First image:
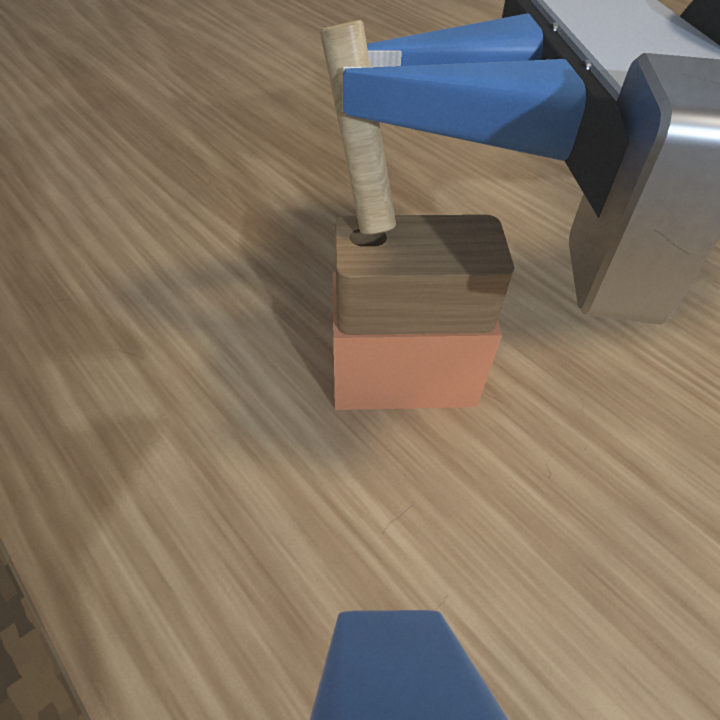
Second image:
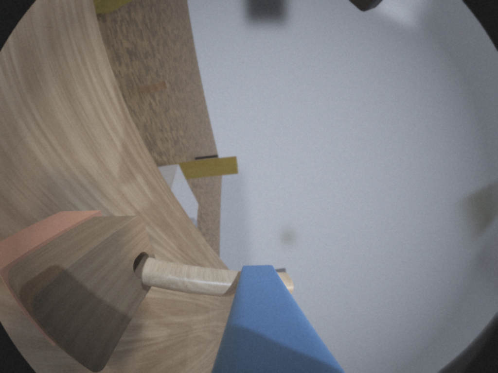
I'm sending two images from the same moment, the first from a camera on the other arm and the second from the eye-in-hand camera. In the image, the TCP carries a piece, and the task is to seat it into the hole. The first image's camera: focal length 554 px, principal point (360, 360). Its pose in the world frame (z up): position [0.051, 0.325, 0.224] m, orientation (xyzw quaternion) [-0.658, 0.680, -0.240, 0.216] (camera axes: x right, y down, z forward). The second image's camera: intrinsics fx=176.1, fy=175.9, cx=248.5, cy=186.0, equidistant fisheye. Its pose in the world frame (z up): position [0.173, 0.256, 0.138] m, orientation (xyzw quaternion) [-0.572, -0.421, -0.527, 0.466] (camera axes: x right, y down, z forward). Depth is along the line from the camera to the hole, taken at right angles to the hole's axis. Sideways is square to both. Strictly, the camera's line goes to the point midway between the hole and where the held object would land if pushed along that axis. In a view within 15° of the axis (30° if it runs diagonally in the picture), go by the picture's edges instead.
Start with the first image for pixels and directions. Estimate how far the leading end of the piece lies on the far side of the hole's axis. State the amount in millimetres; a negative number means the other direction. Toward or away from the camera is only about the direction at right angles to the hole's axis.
0.3
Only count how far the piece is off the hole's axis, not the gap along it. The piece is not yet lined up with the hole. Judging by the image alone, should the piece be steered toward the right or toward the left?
Toward the left
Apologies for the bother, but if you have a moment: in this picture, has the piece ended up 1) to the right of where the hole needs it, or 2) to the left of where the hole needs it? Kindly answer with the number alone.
1
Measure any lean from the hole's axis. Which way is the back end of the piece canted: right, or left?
It's canted left.
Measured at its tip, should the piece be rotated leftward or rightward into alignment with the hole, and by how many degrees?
Leftward, 13°
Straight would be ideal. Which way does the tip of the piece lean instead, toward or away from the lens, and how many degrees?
Toward the lens, 18°
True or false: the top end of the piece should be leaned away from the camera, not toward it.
False
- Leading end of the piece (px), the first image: (378, 229)
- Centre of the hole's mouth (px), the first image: (368, 237)
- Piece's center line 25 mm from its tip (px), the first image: (365, 161)
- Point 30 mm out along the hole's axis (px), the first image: (371, 167)
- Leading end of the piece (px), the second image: (145, 270)
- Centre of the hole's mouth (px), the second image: (142, 264)
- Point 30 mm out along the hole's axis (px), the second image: (203, 268)
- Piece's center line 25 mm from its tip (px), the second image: (201, 280)
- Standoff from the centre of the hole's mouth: 4.0 mm
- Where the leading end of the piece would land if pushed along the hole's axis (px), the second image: (138, 269)
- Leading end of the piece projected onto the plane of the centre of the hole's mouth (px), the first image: (377, 237)
